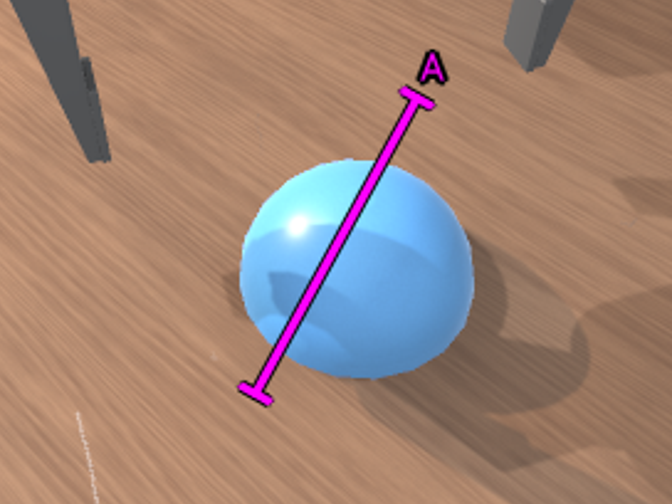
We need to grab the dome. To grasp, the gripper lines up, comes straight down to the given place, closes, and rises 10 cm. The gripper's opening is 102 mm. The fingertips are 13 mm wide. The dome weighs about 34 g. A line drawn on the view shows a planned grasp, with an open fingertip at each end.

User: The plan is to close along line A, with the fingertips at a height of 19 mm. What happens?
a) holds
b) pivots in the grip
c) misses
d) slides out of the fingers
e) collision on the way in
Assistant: d
